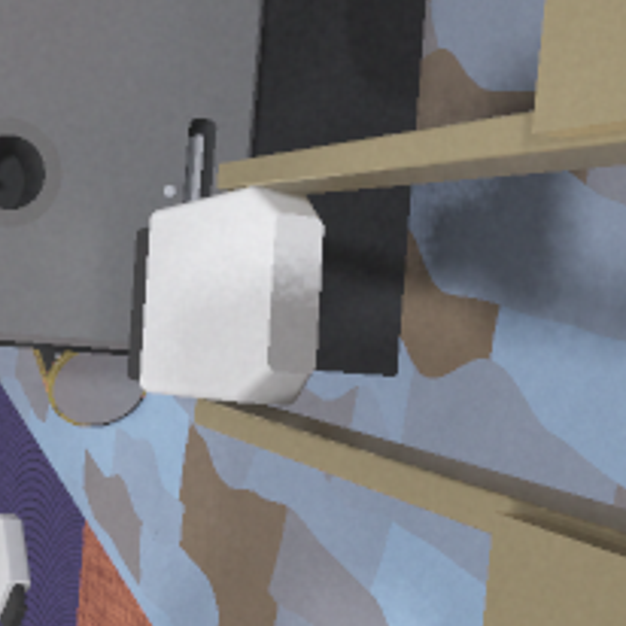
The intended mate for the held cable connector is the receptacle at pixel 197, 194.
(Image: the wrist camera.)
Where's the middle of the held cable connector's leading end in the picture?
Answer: [143, 304]

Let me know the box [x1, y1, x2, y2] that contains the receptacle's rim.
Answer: [177, 116, 217, 272]

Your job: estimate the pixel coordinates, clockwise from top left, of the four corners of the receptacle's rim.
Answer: [190, 116], [217, 120], [204, 272], [177, 269]

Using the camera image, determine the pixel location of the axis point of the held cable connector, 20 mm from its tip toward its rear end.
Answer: [197, 300]

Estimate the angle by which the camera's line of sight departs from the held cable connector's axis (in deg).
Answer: 25

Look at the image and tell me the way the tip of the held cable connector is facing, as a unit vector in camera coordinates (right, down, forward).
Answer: [-0.32, 0.05, 0.95]

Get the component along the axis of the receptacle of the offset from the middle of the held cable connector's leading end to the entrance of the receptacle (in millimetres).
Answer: 0.9

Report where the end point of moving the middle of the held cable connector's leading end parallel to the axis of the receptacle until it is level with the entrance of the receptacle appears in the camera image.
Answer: [141, 304]

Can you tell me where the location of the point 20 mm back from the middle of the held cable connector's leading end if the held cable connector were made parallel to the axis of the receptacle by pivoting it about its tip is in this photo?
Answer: [189, 306]

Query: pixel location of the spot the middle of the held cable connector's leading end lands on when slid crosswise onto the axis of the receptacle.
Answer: [199, 194]

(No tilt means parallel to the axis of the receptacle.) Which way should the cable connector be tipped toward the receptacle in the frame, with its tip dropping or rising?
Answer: rising

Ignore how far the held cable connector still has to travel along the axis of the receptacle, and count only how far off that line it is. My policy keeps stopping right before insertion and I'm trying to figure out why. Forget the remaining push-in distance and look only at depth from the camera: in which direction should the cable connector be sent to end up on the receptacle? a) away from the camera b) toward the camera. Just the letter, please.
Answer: a

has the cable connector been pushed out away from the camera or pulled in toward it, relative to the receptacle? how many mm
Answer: pulled in toward the camera, 12.2 mm

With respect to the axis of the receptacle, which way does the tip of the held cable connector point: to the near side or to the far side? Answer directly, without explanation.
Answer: near side

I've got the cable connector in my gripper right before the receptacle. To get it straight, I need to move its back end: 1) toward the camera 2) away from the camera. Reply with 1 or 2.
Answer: 1

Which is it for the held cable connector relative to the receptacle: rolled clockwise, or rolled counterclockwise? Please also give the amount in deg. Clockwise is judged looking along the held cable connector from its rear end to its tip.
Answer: 0°
